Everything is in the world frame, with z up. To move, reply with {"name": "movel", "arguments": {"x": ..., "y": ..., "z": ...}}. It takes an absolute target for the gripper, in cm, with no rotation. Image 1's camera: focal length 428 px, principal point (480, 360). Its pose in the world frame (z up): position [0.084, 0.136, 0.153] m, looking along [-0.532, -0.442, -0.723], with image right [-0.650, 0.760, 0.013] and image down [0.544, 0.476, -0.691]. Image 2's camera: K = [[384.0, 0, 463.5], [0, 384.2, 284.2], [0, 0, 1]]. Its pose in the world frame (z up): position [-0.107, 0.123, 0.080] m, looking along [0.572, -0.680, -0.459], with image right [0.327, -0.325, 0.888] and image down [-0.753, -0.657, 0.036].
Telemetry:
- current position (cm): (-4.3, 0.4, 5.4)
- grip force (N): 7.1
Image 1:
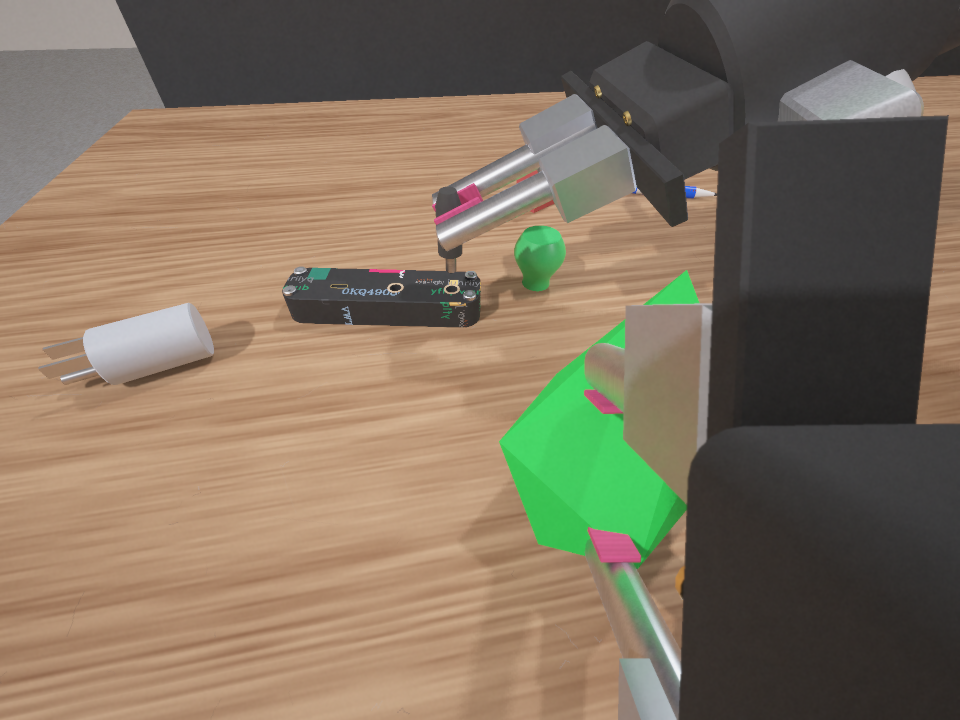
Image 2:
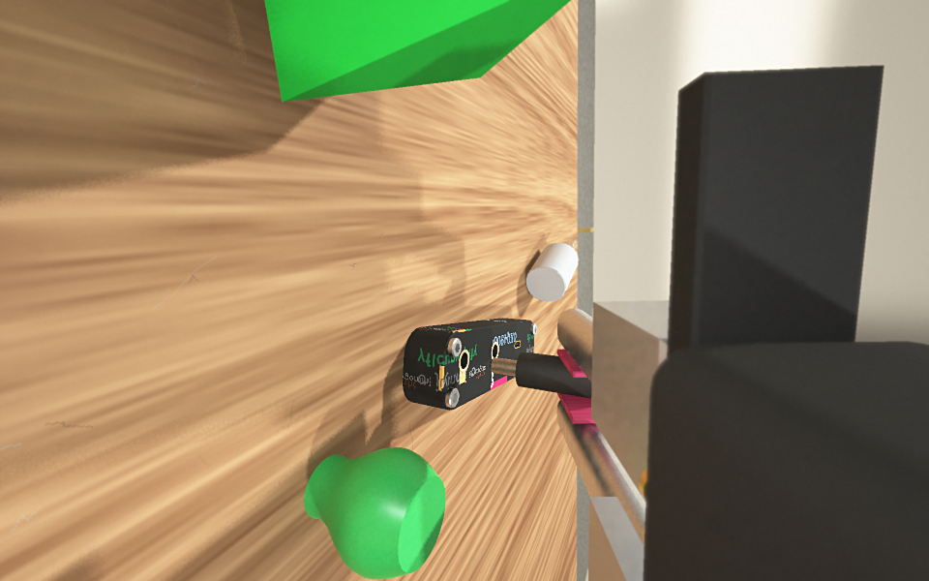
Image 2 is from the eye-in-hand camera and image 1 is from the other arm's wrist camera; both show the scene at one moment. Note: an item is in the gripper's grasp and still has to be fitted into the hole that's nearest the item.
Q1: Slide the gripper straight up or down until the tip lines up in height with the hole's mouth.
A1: {"name": "movel", "arguments": {"x": -4.3, "y": 0.4, "z": 4.3}}
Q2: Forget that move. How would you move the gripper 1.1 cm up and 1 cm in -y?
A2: {"name": "movel", "arguments": {"x": -4.3, "y": -0.6, "z": 6.5}}
